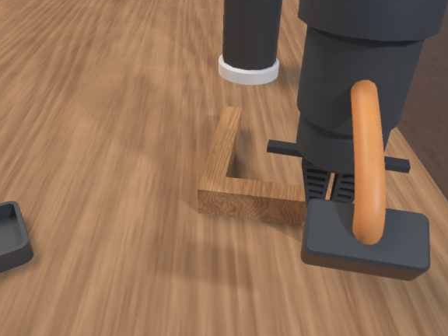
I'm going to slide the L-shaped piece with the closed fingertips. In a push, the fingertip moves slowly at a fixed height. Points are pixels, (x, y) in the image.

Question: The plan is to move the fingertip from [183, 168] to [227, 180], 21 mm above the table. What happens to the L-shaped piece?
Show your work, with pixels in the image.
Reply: In the image, it goes mostly right.
The center of mass is at [246, 173]. Projected to the push's height, it's at [247, 167].
The push's line passes below the center of mass.
Pushing right, below the center of mass, turns it counterclockwise.
Answer: It slides, and turns counterclockwise by about 15° (seen from above).
